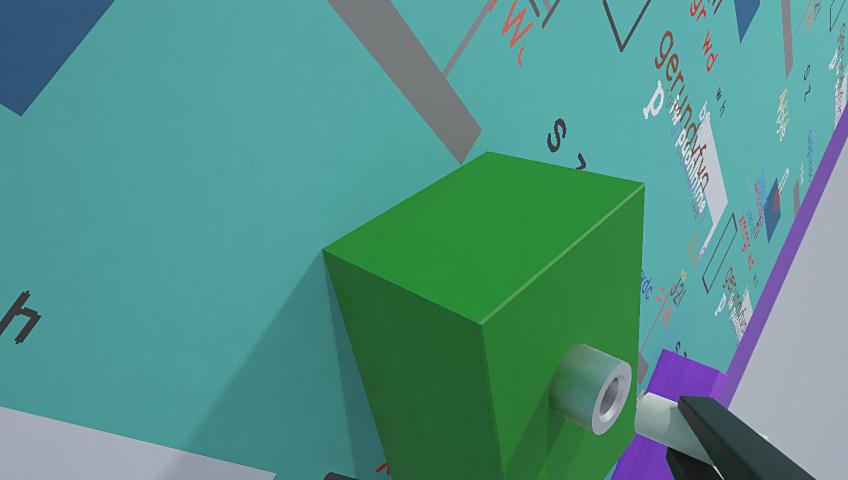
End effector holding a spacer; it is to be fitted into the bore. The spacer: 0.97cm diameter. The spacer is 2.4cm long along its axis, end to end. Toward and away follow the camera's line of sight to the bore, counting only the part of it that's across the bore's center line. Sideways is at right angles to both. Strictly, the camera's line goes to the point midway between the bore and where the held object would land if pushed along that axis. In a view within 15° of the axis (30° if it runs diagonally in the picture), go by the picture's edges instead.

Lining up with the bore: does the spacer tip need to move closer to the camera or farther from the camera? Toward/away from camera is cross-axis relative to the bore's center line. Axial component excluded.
Farther

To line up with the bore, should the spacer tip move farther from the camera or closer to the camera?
Farther

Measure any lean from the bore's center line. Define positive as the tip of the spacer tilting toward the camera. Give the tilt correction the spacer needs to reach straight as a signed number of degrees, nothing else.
3

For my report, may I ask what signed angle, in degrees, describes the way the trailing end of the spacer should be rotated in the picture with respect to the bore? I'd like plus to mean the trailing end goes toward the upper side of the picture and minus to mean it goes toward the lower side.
-4°

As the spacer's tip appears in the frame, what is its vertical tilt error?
Tip tilted down
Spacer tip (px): [643, 412]
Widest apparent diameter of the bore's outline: 42 px
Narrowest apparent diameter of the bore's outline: 15 px
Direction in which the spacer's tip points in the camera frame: [-0.70, -0.17, 0.69]
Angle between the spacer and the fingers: 45°
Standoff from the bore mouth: 9.2 mm
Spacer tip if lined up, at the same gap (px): [648, 416]
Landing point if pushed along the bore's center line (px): [607, 395]
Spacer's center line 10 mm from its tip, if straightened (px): [687, 434]
